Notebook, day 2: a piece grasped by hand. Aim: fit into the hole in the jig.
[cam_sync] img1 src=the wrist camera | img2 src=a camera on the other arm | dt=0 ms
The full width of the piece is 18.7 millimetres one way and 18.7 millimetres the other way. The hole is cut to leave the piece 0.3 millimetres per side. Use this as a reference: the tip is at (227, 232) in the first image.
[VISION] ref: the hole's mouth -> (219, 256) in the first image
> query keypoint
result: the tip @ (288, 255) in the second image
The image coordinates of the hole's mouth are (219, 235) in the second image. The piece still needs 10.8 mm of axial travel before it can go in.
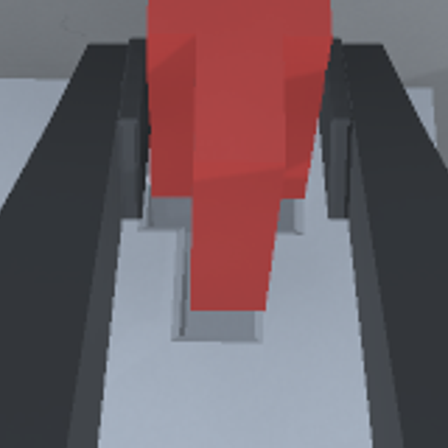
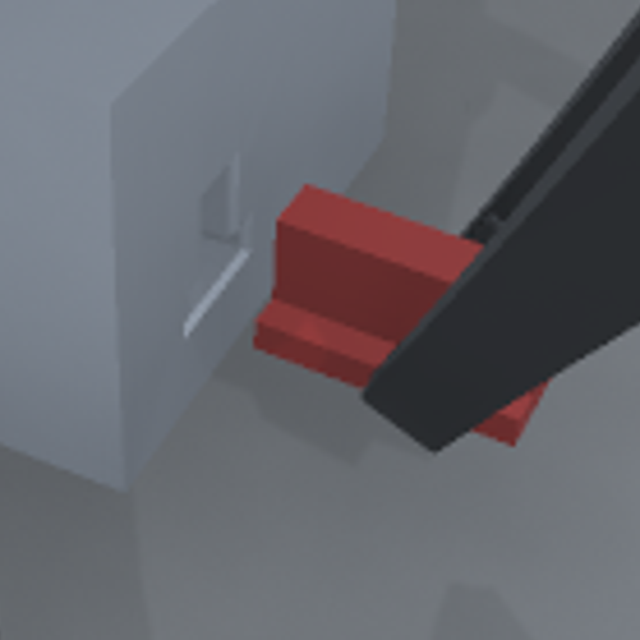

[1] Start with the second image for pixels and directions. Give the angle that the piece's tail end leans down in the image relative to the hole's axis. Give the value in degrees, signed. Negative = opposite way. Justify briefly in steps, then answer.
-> Tip at (288, 255)
20 mm back along its center line: (424, 305)
If it were straight, that would be at (426, 300)
The difference has a component of 5.4 px down in the image
At about 7.63 px/mm, that's 5.4 / 7.63 = 0.7 mm
Its tail end leans asin(0.7 / 20) = 2° that way, so its tip points up in the image
Answer: 2
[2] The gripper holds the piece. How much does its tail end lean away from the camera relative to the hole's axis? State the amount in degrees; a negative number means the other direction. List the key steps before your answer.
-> If it were straight, the piece would be seen about 73° from end-on
It's seen about 72° from end-on
Its tail end leans 73 - 72 = 1° towards the camera, so its tip points away from the camera
Answer: -1
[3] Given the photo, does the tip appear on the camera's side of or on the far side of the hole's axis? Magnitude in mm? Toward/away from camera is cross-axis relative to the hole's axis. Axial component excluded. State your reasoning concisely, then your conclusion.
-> The second image: tip at (288, 255), hole at (219, 235)
The first image: tip at (227, 232), hole at (219, 256)
Let g be the gap along the axis, d the offset away from the second image's camera, and s the offset downward in the second image
s ≈ -0.3 mm
In the second image it looks 9.6 mm out along the axis: 0.94 g + 0.34 d = 9.6
In the first image it looks 1.0 mm across the axis (right is positive): -0.71 d + 0.71 s = 1.0
Solving: g = 10.8 mm, d = -1.7 mm
Answer: camera's side, 1.7 mm
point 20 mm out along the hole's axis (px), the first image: (218, 188)
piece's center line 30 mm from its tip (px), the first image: (236, 110)
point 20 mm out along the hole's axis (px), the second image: (353, 278)
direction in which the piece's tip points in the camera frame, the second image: [-0.91, -0.33, 0.24]
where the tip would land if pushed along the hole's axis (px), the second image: (216, 232)
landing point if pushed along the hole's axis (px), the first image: (228, 267)
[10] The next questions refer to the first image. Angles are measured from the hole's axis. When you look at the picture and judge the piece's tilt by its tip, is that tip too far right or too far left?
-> The tip is too far left.
